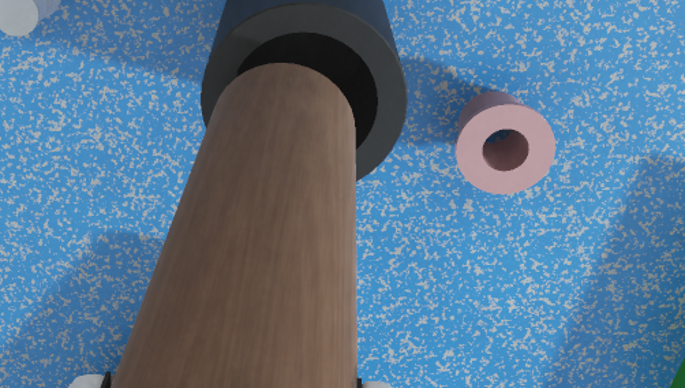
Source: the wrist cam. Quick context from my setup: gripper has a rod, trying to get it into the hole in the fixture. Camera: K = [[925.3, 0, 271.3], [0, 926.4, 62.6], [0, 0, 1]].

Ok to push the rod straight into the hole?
Not yet. Swing the rod's rear end 3° to the right, pivoting on its tip. Move the rod 4.3 mm to the right and 3.7 mm toward the viewer. Then push it straight in.

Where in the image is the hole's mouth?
x=303, y=102

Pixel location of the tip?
x=282, y=131

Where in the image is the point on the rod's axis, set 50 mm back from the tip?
x=261, y=250

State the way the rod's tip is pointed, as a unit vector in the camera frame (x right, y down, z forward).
[0.08, -0.33, 0.94]

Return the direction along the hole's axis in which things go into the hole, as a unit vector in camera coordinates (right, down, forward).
[0.04, -0.33, 0.94]

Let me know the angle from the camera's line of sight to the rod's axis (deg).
24°

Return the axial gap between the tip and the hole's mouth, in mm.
7.7 mm

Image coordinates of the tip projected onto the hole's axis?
x=303, y=116

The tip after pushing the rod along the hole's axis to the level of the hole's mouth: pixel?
x=283, y=117
